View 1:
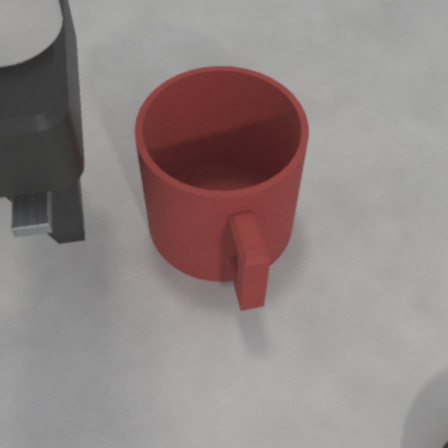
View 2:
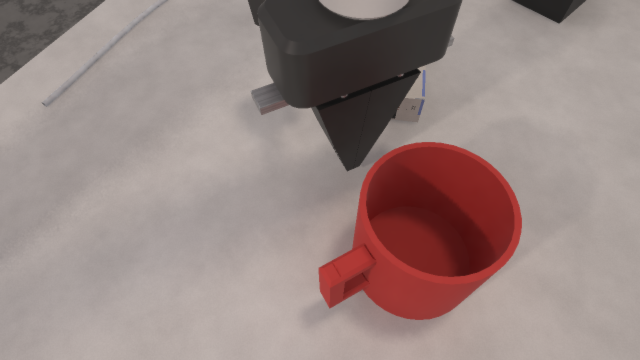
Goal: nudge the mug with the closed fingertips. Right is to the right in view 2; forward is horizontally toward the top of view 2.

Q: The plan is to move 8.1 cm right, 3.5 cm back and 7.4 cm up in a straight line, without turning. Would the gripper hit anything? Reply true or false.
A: true
